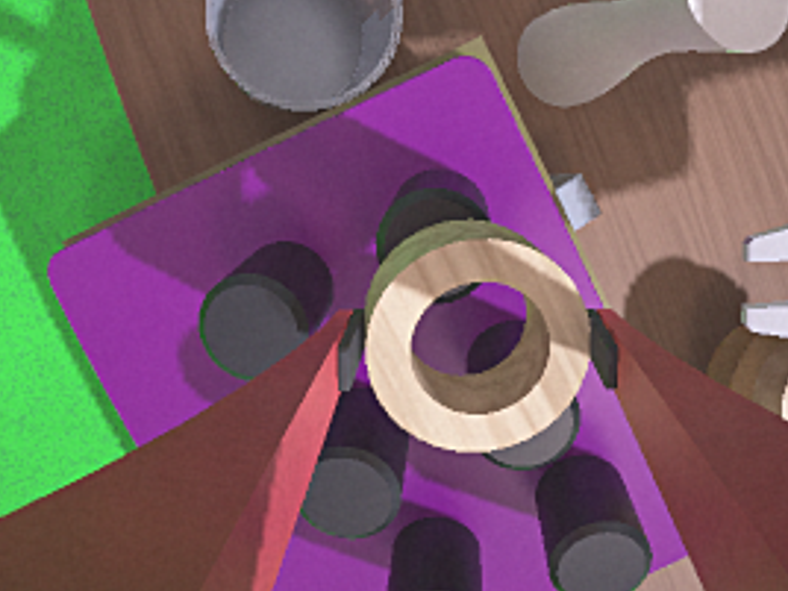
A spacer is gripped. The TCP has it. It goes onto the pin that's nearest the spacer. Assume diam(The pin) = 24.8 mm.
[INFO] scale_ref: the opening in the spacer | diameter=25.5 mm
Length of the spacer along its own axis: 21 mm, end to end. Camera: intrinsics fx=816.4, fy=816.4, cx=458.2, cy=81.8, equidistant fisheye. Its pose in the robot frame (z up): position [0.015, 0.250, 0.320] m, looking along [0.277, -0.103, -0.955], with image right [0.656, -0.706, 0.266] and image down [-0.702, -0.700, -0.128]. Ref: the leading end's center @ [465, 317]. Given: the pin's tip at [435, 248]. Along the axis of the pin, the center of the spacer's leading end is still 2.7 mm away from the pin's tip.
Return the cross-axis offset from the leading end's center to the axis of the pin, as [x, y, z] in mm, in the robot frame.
[5.8, 14.1, 0.2]

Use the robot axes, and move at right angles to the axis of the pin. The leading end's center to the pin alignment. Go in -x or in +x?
+x

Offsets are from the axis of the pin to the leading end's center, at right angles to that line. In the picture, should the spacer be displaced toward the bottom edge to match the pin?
No

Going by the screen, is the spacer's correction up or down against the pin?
The correction is up on the screen.

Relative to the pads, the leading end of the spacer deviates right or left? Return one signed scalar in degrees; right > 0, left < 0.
-7

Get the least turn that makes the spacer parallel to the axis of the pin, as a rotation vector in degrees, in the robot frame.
[-5, -5, -1]

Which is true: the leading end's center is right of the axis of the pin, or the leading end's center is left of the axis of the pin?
Right

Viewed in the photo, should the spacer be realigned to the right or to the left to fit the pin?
Left

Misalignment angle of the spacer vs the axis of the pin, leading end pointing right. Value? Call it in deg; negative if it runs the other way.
-7
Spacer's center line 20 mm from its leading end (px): [480, 348]
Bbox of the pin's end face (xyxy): [384, 198, 485, 297]
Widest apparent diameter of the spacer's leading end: 200 px
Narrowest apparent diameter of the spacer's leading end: 187 px
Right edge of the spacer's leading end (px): [562, 312]
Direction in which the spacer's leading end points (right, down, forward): [-0.13, 0.00, 0.99]
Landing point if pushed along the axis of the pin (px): [464, 313]
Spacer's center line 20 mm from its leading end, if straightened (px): [465, 348]
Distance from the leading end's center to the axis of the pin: 15.2 mm
